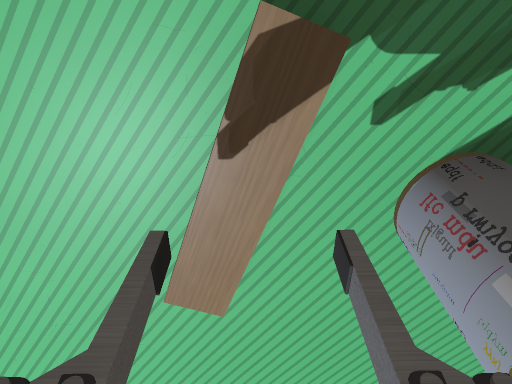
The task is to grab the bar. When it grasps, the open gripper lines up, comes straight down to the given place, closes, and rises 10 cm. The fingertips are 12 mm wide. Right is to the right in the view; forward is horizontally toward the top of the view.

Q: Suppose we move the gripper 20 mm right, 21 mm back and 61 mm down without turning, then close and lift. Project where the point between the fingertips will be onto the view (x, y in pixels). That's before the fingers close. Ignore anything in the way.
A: [288, 205]

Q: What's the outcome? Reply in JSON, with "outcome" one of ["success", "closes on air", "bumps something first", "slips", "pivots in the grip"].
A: {"outcome": "bumps something first"}

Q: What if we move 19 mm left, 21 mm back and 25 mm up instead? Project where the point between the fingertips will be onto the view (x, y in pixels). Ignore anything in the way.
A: [195, 340]

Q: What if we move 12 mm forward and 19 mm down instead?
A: [252, 190]

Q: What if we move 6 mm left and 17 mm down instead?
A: [238, 218]

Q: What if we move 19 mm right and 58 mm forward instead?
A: [316, 81]
